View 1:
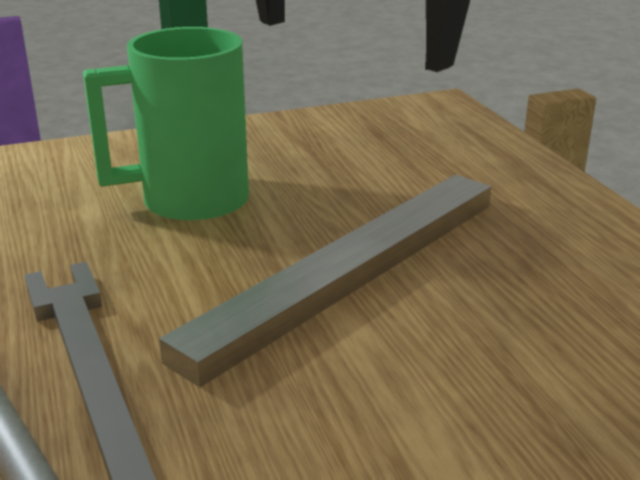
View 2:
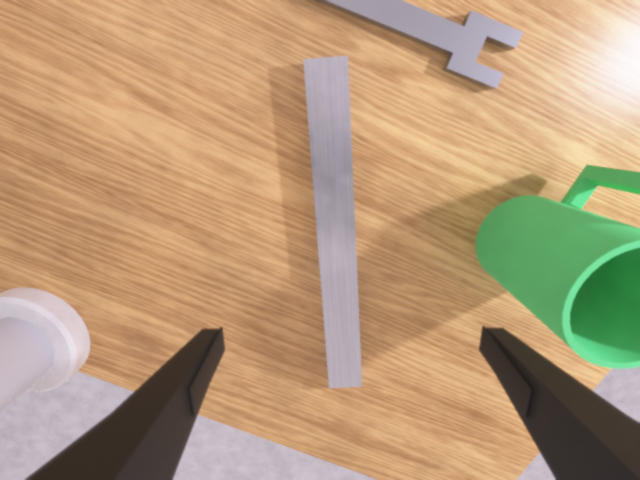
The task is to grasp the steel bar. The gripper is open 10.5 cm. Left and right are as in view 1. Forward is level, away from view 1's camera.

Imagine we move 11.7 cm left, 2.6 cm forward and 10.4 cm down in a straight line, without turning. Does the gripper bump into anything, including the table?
Yes
